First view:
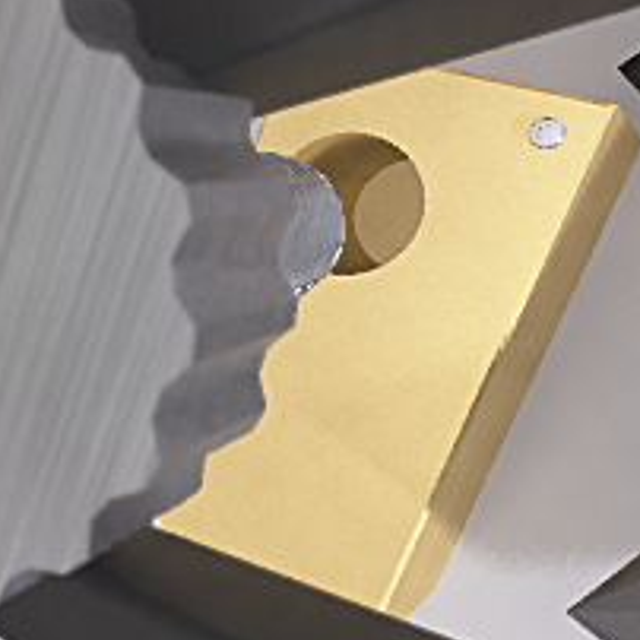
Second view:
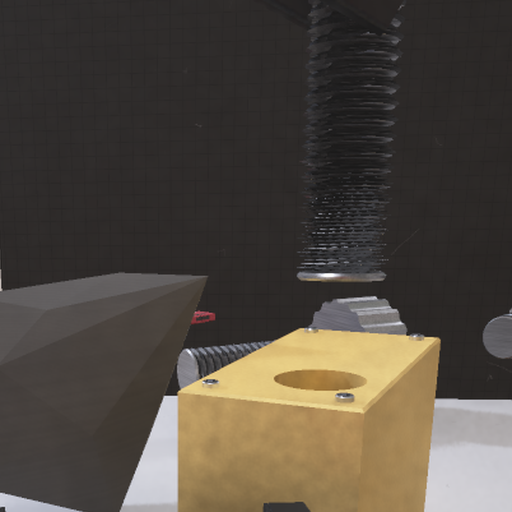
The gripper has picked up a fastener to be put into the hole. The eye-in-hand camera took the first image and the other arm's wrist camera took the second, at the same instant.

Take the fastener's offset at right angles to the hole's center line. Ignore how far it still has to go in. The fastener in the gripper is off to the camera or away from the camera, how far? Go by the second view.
Away from the camera, 4.3 mm.
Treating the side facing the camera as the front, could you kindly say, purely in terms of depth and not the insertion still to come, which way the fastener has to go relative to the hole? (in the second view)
Toward the front
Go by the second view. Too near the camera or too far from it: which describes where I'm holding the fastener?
Too far from it.
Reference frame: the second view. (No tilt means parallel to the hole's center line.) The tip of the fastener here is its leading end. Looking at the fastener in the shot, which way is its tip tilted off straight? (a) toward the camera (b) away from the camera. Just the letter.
a
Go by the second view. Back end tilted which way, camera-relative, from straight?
Away from the camera.
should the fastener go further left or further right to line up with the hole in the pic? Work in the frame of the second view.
further left
